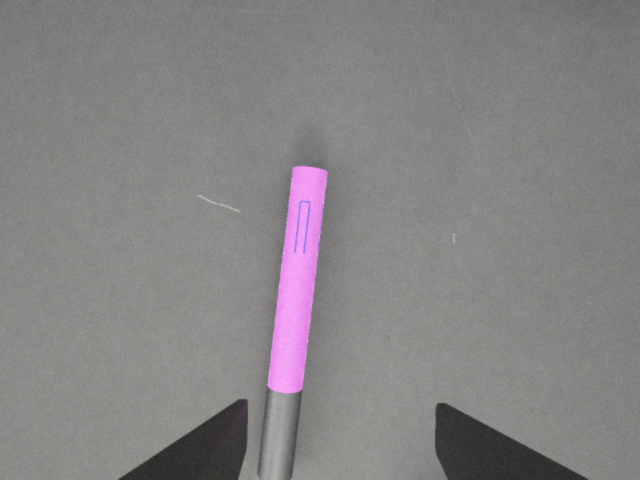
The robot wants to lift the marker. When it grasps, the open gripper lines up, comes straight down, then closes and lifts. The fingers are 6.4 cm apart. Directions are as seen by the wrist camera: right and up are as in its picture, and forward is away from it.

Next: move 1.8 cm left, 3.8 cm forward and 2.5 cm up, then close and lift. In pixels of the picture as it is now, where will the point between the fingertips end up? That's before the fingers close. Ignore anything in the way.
(295, 326)

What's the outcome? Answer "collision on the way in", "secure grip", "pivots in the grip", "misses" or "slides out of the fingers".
misses

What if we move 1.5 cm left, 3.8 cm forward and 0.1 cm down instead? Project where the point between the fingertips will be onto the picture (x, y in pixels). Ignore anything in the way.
(301, 388)

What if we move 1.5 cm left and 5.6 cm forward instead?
(304, 371)

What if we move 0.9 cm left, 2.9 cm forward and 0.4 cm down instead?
(316, 403)

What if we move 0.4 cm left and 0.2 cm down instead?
(329, 430)
